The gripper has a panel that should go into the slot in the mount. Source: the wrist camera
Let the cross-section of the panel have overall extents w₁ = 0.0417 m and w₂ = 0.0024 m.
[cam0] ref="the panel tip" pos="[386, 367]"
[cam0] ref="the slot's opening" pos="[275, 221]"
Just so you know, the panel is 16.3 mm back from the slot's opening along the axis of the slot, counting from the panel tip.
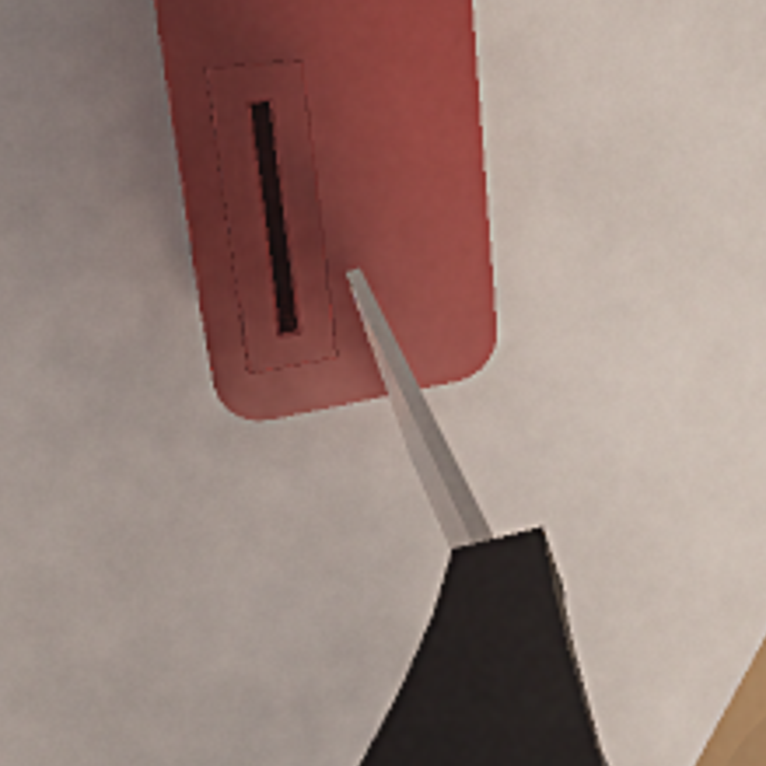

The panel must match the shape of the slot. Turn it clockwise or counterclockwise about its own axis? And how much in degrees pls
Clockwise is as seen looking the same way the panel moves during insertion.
13° clockwise
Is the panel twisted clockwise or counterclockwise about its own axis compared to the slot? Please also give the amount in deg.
13° counterclockwise
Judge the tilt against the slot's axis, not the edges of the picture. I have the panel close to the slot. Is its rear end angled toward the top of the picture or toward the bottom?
Bottom
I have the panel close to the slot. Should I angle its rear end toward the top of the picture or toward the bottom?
Top
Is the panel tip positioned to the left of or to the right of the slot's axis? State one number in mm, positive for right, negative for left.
15.7
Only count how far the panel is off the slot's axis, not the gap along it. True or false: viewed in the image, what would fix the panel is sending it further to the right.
False
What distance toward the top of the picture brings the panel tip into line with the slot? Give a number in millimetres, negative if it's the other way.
24.0
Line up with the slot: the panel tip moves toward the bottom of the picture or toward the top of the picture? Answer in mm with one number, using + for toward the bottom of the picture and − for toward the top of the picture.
-24.0
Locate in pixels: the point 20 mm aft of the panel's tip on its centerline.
[417, 435]
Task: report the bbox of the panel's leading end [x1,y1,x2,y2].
[345, 267, 422, 457]
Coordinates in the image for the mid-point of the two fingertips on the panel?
[579, 765]
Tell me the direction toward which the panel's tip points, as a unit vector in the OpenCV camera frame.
[-0.36, -0.41, 0.84]
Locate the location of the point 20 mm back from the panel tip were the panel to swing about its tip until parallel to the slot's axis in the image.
[415, 411]
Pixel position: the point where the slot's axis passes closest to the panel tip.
[287, 241]
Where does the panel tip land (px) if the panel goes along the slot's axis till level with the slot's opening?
[366, 339]
